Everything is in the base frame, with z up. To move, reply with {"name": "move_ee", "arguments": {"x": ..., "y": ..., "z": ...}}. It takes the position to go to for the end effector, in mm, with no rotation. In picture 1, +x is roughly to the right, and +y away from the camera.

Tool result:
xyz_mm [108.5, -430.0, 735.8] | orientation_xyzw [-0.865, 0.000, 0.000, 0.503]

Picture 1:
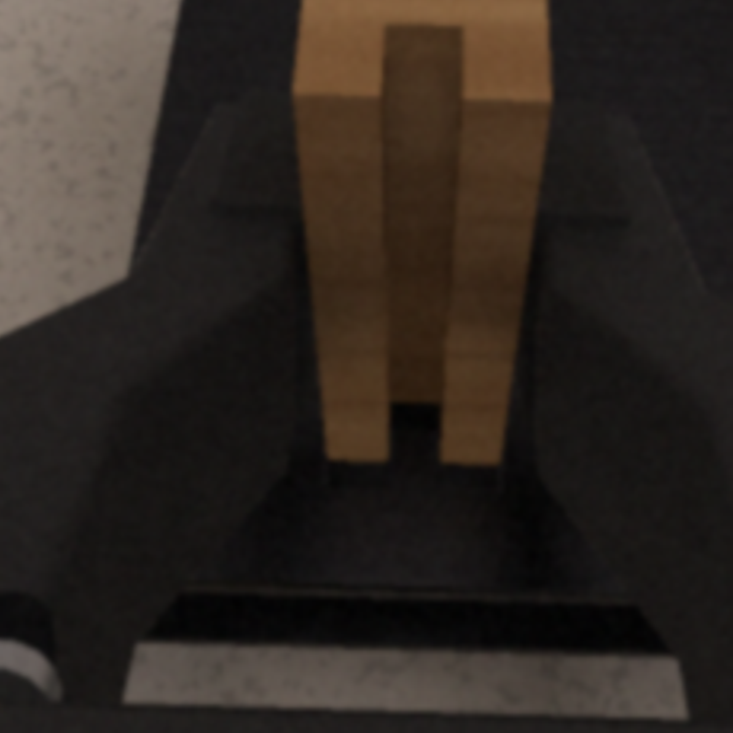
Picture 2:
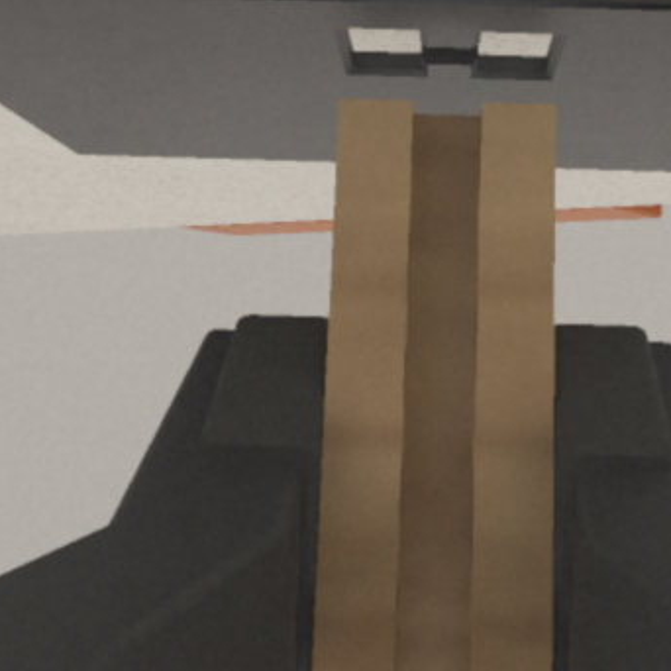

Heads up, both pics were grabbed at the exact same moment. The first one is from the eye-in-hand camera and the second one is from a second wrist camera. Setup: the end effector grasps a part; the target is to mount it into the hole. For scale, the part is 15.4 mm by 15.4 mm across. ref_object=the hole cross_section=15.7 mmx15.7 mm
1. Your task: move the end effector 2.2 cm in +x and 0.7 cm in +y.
{"name": "move_ee", "arguments": {"x": 130.5, "y": -423.0, "z": 735.8}}

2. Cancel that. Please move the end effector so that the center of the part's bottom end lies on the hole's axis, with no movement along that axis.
{"name": "move_ee", "arguments": {"x": 108.4, "y": -430.0, "z": 735.8}}
